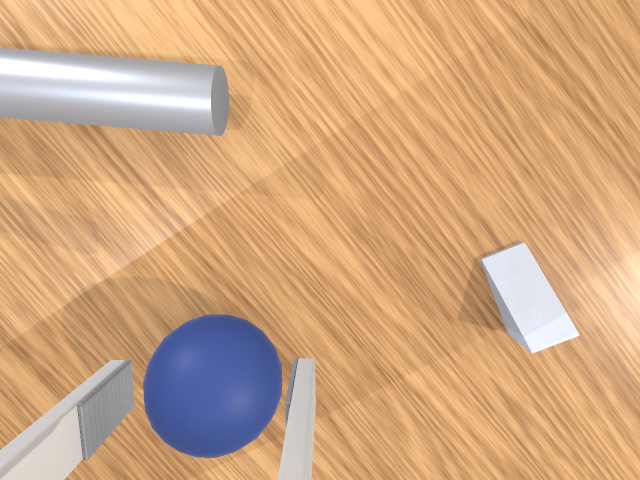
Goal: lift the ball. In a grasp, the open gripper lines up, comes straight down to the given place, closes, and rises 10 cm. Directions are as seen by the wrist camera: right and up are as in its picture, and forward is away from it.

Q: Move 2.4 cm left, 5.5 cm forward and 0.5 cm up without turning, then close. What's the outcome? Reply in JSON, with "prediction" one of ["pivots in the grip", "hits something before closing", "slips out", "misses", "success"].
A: {"prediction": "slips out"}

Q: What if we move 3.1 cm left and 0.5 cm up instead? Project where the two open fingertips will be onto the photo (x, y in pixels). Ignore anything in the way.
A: [47, 368] and [208, 367]

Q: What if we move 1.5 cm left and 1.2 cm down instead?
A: [93, 416] and [253, 415]
